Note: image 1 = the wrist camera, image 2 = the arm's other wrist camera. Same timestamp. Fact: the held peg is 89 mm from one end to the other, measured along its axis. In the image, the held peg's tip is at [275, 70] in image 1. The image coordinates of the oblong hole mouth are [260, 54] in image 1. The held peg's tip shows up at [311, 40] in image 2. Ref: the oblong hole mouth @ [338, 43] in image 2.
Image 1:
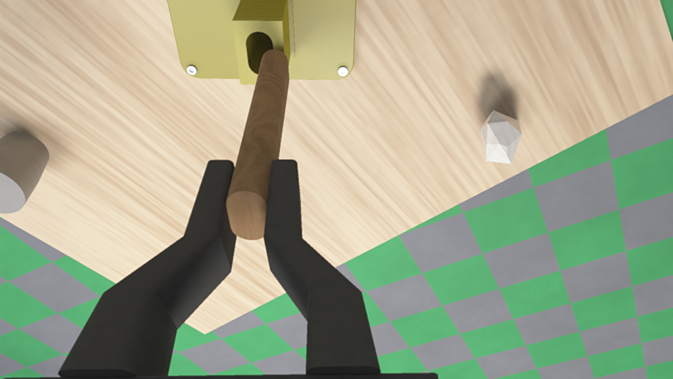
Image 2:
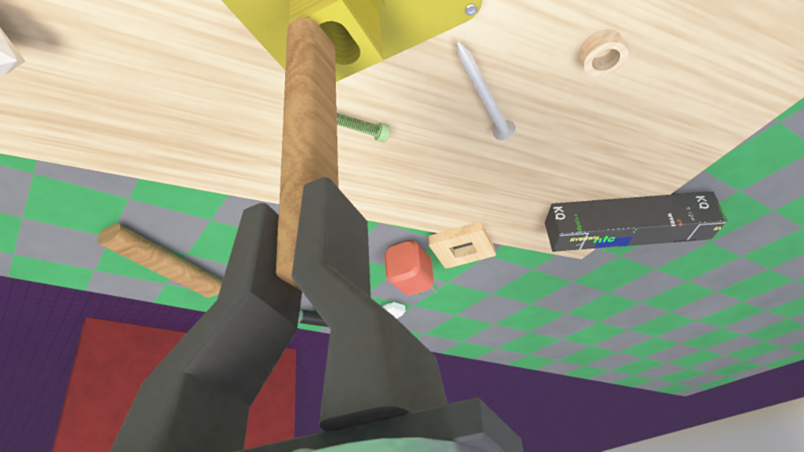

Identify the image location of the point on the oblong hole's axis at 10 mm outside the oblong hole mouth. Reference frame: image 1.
[257, 64]
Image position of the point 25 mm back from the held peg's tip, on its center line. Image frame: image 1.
[270, 100]
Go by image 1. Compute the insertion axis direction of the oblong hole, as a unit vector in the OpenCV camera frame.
[-0.01, -0.65, 0.76]
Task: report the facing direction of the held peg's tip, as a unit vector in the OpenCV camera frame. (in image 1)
[-0.01, -0.65, 0.76]
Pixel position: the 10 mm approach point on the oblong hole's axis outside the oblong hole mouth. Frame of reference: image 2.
[338, 63]
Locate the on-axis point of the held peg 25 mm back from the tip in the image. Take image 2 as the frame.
[311, 93]
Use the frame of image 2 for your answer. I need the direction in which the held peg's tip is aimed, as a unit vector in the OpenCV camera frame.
[-0.08, -0.84, 0.54]
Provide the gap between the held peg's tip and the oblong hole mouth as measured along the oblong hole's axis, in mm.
2
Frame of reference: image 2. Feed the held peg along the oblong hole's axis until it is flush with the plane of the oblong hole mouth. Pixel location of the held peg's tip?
[311, 37]
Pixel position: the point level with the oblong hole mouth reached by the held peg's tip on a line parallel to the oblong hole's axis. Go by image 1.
[276, 69]
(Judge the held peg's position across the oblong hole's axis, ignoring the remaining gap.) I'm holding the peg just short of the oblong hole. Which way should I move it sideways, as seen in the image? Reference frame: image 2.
Right.
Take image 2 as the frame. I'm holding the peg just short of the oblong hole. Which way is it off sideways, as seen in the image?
Left.
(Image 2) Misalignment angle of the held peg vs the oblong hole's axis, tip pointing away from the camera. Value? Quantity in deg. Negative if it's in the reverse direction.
0
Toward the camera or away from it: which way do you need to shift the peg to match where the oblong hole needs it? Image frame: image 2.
Away
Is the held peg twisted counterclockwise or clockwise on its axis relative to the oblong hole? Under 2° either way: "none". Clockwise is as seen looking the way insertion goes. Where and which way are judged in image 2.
none
